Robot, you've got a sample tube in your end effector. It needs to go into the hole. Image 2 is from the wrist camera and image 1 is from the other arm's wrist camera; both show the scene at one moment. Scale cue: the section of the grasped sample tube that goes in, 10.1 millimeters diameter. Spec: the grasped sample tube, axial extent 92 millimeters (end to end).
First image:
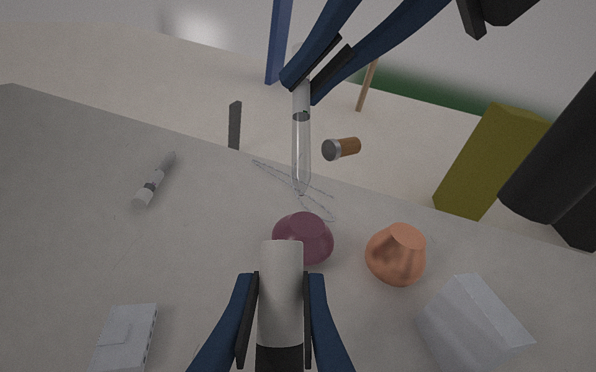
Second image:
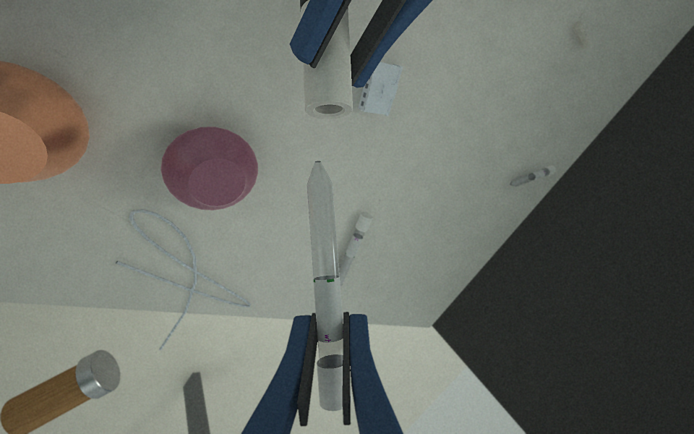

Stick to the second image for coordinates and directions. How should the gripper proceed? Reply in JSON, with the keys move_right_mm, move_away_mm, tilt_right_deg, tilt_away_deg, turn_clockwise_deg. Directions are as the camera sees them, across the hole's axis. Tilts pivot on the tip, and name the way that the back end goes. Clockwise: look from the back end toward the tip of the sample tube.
{"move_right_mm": 5.5, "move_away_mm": 7.7, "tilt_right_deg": -2, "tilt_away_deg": 2, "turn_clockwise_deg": 0}
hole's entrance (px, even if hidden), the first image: (282, 242)
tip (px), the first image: (301, 195)
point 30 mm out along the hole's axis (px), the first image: (283, 183)
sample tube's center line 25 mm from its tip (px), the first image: (301, 150)
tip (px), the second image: (318, 161)
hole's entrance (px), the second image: (329, 111)
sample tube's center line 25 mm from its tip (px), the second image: (322, 225)
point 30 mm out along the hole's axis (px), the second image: (332, 181)
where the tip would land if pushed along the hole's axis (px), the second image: (315, 103)
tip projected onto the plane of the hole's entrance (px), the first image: (301, 241)
